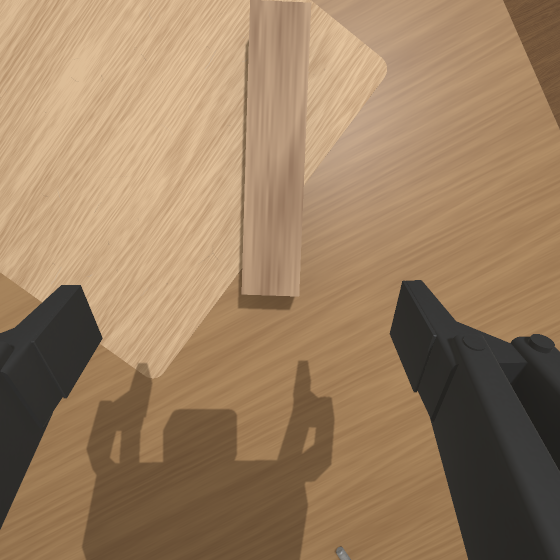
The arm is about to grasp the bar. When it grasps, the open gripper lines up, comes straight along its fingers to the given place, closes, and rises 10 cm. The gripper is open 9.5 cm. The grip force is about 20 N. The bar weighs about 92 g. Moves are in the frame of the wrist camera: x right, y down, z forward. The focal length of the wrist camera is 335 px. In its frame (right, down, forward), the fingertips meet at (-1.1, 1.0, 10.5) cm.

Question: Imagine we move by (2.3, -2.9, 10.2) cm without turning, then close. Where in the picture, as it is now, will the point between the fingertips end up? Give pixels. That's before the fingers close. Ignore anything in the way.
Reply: (299, 249)

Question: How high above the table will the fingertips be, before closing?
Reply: 1.9 cm

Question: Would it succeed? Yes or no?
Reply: Yes

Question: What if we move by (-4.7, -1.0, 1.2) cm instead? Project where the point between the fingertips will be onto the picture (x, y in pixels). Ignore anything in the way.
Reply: (114, 279)

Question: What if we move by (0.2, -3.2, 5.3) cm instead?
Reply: (261, 233)
